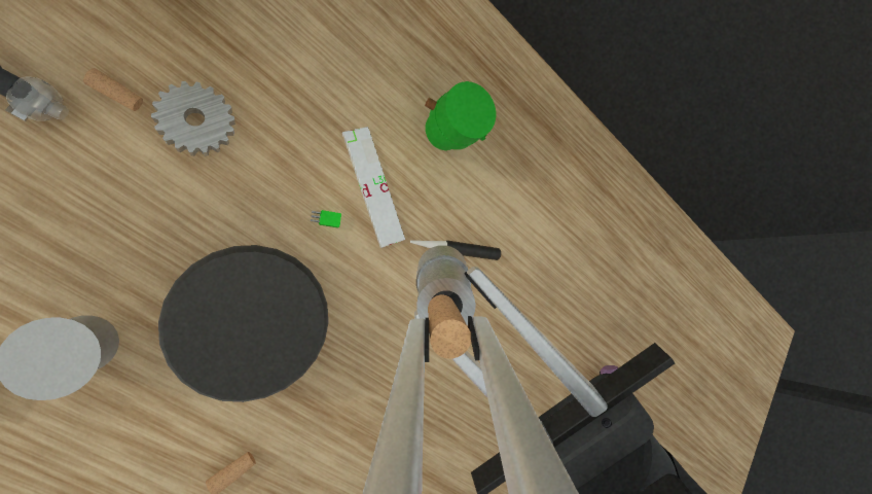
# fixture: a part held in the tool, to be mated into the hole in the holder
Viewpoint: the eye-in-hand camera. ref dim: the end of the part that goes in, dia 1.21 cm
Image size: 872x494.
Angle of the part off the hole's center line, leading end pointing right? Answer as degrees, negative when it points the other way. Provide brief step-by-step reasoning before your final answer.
Leading end at [441, 308]
30 mm back along its center line: [450, 338]
If it were straight, that would be at [444, 341]
The difference has a component of 6.8 px right
At about 3.2 px/mm, that's 6.8 / 3.2 = 2.1 mm
Its back end leans asin(2.1 / 30) = 4° that way, so its leading end points left
So: -4
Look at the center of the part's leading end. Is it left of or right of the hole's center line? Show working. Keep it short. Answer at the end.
Leading end at [441, 308], hole at [446, 306]
Gap along the axis ≈ 0.5 mm
Pushed straight in, it lands at [441, 307]
Its miss has a component of 4.8 px left
Scale that way ≈ 2.59 px/mm
Offset = 4.8 / 2.59 = 1.9 mm
So: left
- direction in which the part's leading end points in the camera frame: [-0.08, -0.17, 0.98]
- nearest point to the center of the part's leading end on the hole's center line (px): [446, 306]
